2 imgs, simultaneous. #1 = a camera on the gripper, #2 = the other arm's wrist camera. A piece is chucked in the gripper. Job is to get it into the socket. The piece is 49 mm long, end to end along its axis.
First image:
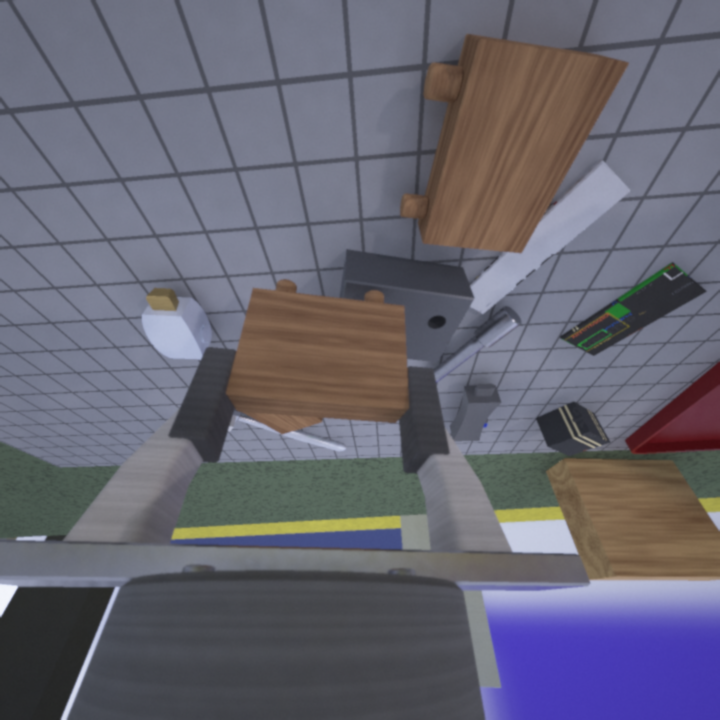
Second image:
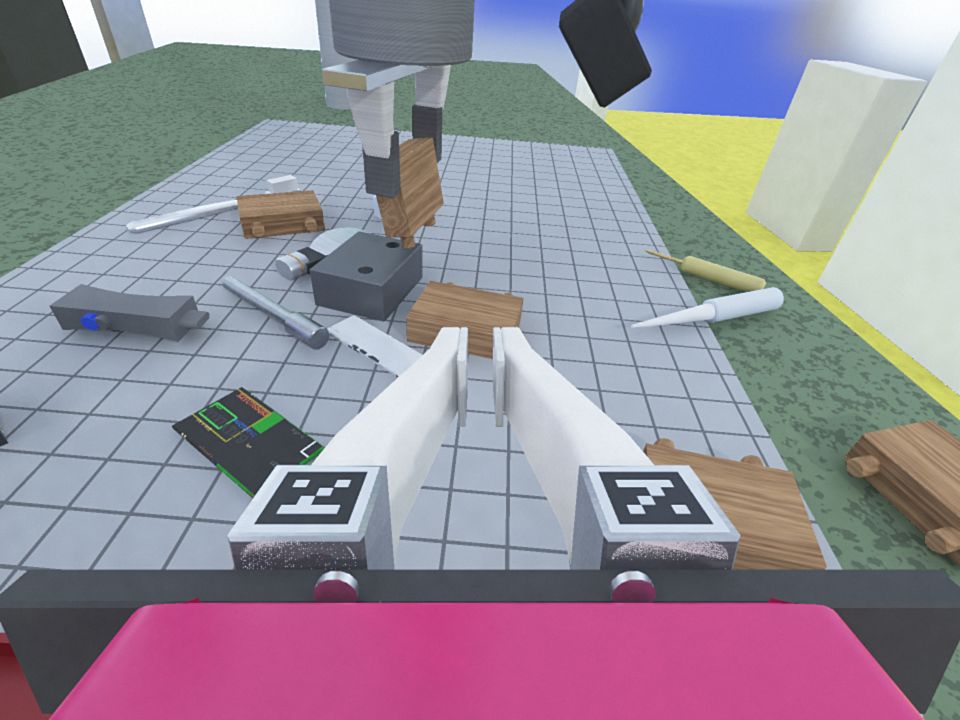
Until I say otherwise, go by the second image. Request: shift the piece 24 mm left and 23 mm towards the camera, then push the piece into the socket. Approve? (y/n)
No. Swing the piece's tail end 11 degrees right and 5 degrees towards the camera, pivoting on its leading end. Then make that move, and guide it straight in.
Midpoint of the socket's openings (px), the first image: (399, 317)
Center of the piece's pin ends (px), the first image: (331, 290)
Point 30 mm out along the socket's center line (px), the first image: (406, 371)
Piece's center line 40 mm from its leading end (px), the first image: (322, 384)
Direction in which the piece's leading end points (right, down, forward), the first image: [0.03, -0.88, 0.47]
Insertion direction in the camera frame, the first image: [0.00, -0.77, 0.64]
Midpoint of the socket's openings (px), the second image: (379, 257)
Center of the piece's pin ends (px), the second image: (420, 235)
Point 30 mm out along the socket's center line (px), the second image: (376, 205)
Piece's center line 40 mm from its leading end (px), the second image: (405, 166)
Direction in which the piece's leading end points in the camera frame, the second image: [0.13, 0.81, 0.58]
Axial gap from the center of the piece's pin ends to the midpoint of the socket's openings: 3 mm
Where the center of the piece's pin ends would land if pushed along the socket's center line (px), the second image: (420, 239)
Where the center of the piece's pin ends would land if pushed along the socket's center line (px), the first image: (331, 286)
